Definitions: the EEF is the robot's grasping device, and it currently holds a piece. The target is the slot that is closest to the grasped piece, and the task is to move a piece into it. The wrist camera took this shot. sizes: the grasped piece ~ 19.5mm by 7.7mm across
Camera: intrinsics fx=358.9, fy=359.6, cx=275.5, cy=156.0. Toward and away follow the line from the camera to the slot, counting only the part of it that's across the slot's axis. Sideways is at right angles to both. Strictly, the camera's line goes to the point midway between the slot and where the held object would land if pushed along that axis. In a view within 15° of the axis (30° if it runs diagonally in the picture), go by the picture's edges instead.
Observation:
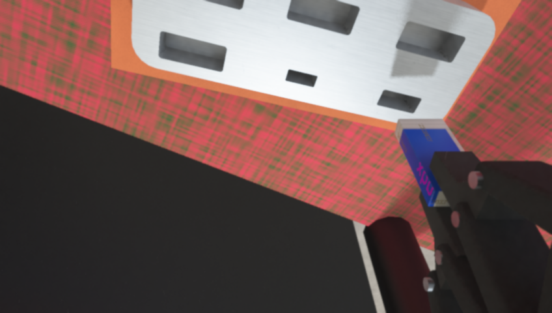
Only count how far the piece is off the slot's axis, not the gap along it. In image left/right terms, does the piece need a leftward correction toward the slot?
Yes
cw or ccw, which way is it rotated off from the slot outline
ccw
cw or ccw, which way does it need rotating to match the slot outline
cw
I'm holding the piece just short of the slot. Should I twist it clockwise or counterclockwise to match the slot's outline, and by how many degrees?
Clockwise, 15 degrees.
